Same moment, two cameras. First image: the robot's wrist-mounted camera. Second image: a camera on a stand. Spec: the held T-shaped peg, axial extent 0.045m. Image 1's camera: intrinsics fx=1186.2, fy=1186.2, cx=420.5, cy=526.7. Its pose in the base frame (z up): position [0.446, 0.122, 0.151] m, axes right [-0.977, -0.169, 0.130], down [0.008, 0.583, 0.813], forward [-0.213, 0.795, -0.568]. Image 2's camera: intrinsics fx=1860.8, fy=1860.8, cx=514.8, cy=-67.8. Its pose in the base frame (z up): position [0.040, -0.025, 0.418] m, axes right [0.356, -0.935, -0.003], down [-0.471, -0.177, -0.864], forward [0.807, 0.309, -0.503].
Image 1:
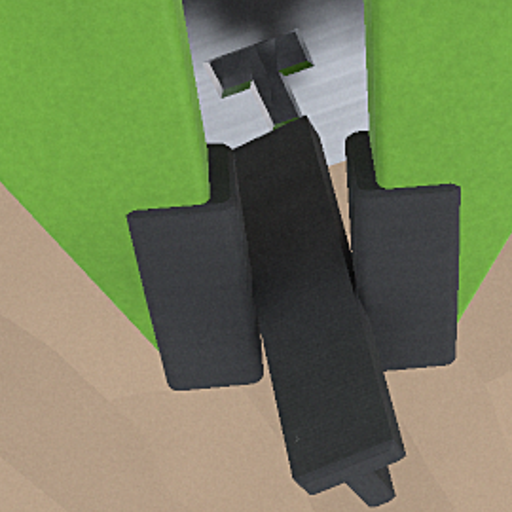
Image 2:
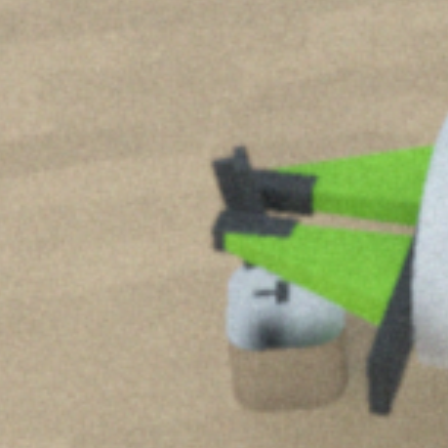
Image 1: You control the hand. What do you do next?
Tilt the held T-shaped peg's rear end 6 degrees left and 7 degrees closer to the camera, pivoting on its tip. Twist it 5 degrees clockwise, as seen from its rear end. Shift the held T-shaped peg 1 mm left and 2 mm closer to the camera. Then slide it straight in.
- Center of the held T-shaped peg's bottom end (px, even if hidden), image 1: (283, 160)
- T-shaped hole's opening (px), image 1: (269, 88)
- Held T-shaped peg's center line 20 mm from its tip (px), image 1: (316, 294)
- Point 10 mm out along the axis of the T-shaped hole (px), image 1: (275, 140)
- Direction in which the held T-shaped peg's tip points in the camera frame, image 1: [-0.23, -0.86, 0.45]
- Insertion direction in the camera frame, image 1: [-0.13, -0.81, 0.57]
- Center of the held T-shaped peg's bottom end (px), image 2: (261, 264)
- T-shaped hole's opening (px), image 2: (270, 291)
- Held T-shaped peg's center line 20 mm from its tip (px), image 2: (247, 218)
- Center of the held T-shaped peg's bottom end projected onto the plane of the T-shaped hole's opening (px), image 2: (264, 292)
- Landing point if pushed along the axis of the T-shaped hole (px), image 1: (277, 101)
